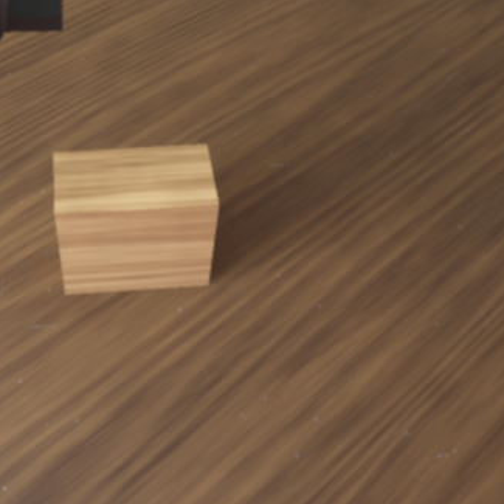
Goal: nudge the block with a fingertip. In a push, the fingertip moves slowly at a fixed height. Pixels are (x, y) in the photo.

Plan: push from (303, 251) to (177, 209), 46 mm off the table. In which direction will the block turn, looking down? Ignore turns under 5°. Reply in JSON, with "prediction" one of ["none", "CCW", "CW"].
{"prediction": "none"}

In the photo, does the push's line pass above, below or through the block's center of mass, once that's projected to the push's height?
Through it

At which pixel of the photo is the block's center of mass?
(134, 221)
